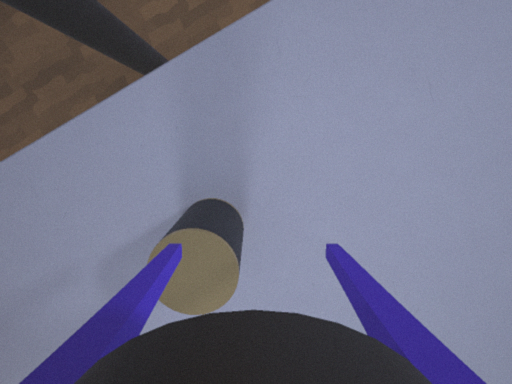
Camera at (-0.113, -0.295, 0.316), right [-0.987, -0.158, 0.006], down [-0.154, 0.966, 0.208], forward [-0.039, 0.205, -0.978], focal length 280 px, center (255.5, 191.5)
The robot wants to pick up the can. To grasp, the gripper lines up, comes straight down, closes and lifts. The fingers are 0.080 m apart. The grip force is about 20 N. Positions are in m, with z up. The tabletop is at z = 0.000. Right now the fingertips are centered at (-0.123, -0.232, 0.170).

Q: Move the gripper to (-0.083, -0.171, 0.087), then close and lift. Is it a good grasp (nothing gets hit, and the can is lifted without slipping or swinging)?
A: Yes.

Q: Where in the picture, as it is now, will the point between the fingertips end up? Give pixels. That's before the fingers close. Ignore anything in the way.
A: (198, 268)

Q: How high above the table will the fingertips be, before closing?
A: 0.087 m

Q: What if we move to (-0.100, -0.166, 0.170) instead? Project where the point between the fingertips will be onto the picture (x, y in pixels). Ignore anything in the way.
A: (198, 345)

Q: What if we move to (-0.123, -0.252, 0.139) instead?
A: (258, 202)

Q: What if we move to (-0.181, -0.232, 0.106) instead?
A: (326, 227)

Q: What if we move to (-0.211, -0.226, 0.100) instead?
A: (359, 237)
